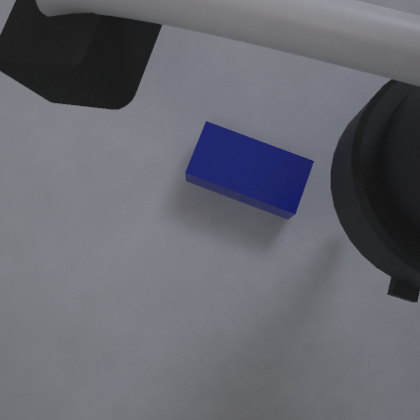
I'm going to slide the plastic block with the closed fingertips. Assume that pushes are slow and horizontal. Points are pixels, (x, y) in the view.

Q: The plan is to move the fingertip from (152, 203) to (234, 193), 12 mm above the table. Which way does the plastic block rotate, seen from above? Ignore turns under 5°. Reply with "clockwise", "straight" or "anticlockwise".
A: straight
